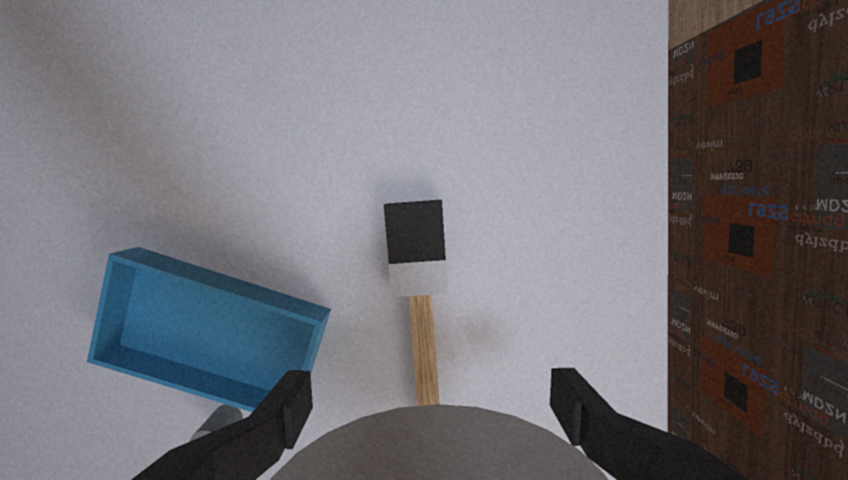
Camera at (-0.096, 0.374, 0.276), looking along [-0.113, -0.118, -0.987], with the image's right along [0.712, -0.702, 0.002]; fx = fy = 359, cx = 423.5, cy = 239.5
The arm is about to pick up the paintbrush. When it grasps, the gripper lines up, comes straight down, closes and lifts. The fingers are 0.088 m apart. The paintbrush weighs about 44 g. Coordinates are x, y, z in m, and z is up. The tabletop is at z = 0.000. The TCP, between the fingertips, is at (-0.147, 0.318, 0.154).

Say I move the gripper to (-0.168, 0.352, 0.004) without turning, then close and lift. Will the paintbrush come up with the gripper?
No.

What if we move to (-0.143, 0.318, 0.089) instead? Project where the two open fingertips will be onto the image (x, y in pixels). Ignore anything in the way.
(354, 315) and (514, 313)

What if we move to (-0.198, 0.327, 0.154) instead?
(206, 460) and (436, 458)

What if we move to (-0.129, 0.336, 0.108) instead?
(340, 286) and (521, 284)

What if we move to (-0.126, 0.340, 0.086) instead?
(347, 265) and (508, 263)

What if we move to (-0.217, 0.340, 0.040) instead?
(271, 339) and (397, 337)

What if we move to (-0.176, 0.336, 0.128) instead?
(258, 371) and (455, 369)

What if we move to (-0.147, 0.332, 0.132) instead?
(304, 338) and (510, 336)

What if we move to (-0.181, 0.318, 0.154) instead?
(252, 446) and (483, 443)
